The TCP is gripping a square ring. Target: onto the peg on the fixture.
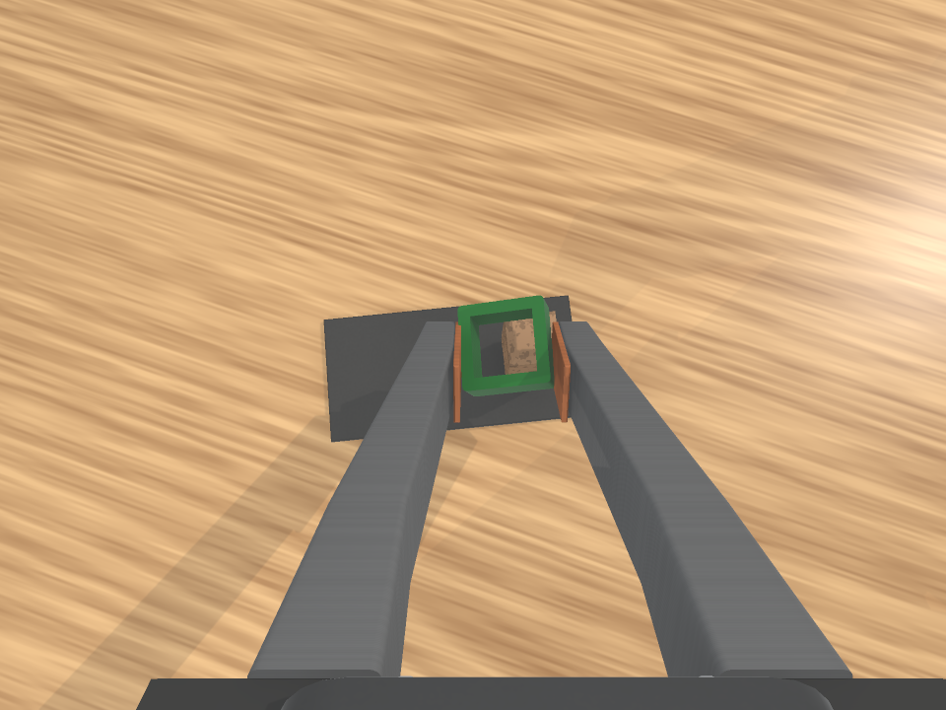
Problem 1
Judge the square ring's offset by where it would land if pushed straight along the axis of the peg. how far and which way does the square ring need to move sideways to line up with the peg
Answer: 7.1 mm right
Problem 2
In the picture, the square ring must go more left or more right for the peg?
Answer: More right
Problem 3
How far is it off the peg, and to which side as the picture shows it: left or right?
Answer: 7.1 mm to the left
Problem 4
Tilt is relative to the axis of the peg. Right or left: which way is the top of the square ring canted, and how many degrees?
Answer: Left, 14 degrees
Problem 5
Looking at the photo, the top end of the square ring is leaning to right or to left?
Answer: left
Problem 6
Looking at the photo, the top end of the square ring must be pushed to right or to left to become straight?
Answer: right
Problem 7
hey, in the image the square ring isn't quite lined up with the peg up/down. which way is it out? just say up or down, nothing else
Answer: down
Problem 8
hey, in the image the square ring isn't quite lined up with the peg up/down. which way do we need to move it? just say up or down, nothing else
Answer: up
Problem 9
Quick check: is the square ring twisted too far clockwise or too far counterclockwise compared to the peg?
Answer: clockwise
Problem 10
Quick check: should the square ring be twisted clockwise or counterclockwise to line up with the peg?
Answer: counterclockwise
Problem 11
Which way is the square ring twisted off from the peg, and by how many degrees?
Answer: Clockwise, 2°
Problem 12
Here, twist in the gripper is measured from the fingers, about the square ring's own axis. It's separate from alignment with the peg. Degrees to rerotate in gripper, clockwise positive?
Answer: +4°
